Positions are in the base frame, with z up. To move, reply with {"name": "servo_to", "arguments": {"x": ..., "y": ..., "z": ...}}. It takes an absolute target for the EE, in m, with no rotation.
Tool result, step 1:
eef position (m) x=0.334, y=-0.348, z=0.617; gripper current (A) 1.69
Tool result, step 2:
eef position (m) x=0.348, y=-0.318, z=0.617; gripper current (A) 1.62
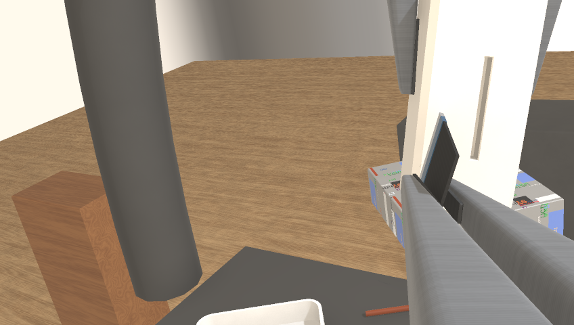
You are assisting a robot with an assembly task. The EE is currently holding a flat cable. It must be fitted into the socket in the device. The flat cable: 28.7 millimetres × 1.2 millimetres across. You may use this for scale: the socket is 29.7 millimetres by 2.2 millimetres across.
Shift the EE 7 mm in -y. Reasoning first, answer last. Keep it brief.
Now at x=0.348, y=-0.318, z=0.617
Move by x=0.000, y=-0.007, z=0.000
x: 0.348 + 0.000 = 0.348
y: -0.318 - 0.007 = -0.325
z: 0.617 + 0.000 = 0.617
Answer: {"name": "servo_to", "arguments": {"x": 0.348, "y": -0.325, "z": 0.617}}
